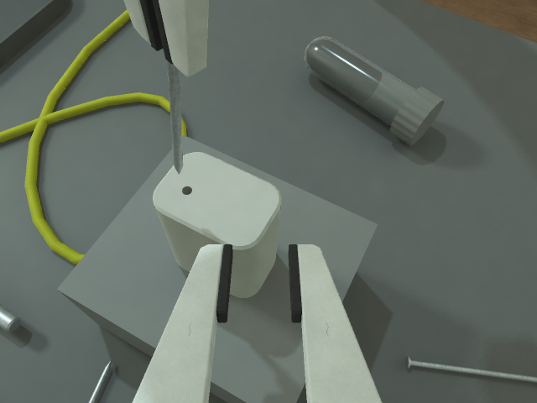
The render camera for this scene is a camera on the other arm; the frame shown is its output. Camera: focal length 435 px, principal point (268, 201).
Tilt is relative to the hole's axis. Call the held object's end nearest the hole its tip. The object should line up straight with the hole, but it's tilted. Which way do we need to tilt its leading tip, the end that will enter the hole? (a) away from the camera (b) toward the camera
a
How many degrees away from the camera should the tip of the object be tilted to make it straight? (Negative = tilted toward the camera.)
2°
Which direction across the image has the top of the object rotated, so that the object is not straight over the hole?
Right
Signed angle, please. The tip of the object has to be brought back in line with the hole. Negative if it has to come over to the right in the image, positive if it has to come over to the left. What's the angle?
-7°
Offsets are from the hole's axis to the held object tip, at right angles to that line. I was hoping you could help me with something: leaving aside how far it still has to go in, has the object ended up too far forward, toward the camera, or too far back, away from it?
forward
